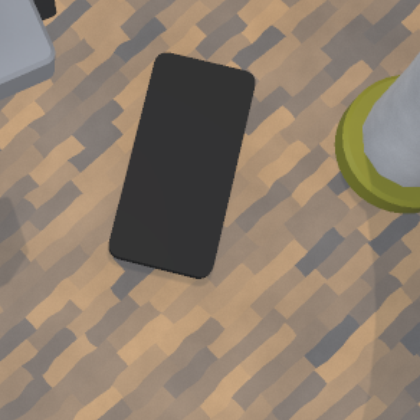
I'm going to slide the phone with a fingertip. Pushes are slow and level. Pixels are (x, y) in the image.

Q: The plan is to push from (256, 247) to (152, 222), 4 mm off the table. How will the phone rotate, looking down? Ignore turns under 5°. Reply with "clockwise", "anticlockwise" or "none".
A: clockwise
